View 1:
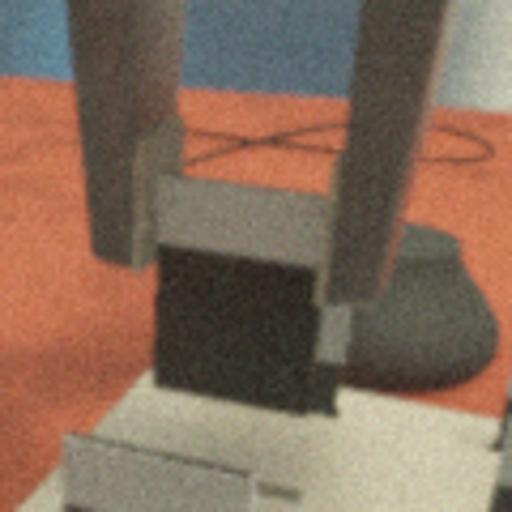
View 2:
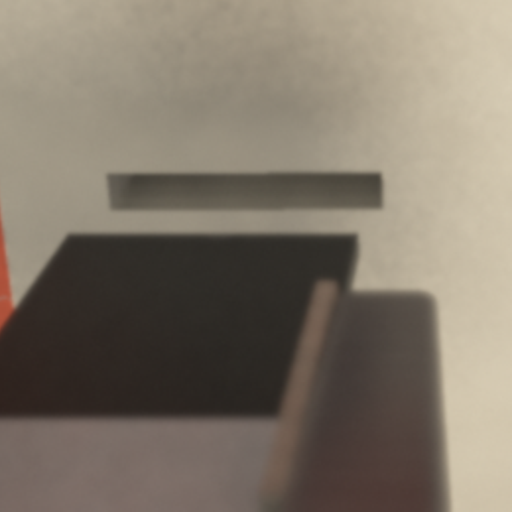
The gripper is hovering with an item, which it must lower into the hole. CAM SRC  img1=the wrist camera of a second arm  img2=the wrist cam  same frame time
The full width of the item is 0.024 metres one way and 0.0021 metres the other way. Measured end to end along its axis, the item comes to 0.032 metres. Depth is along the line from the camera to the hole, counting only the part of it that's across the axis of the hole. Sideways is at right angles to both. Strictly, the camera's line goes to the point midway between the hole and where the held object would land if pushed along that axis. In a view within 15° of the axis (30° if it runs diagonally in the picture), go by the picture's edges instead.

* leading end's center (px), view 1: [229, 401]
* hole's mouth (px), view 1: [218, 477]
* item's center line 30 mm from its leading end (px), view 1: [245, 199]
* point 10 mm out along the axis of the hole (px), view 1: [223, 419]
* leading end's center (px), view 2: [214, 243]
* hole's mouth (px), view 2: [245, 191]
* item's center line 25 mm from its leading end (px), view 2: [114, 460]
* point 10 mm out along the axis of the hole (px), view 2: [221, 248]
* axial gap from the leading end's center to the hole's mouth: 12.2 mm
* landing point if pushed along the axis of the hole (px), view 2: [245, 173]
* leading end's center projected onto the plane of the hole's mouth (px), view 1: [222, 472]
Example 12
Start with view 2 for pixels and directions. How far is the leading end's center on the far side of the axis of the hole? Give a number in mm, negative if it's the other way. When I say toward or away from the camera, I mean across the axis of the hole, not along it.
-1.8
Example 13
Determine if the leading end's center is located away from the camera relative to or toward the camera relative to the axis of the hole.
toward
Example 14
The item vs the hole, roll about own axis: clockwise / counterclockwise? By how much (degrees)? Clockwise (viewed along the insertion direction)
0 degrees
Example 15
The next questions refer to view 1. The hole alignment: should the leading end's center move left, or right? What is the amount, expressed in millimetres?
left, 0.6 mm
